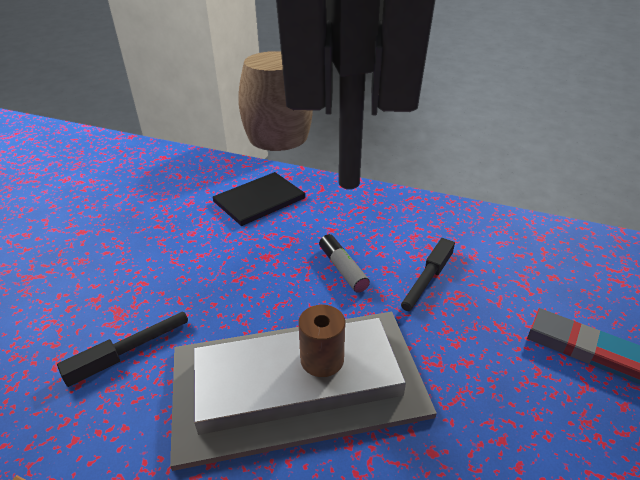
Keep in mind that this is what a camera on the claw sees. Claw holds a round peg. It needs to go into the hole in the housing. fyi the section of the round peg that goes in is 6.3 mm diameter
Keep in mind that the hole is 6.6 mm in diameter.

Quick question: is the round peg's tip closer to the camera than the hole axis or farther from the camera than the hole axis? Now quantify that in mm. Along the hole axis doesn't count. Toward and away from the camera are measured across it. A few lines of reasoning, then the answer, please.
Leading end at (349, 184), hole at (321, 321)
Gap along the axis ≈ 76.3 mm
Pushed straight in, it lands at (343, 350)
Its miss has a component of 29.2 px closer to the camera
Scale that way ≈ 1.91 px/mm
Offset = 29.2 / 1.91 = 15.3 mm
So: 15.3 mm closer

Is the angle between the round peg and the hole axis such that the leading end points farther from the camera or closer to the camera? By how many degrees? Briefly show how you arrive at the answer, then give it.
If it were straight, the round peg would be seen about 58° from end-on
It's seen about 50° from end-on
Its back end leans 58 - 50 = 8° closer to the camera, so its leading end points farther from the camera
So: 8° farther

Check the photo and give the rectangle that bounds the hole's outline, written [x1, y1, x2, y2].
[313, 315, 329, 327]

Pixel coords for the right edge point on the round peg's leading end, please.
(357, 184)

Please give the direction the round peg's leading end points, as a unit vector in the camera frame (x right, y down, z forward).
[0.02, 0.69, 0.72]

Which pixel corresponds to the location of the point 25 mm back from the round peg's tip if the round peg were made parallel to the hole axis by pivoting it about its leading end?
(351, 103)
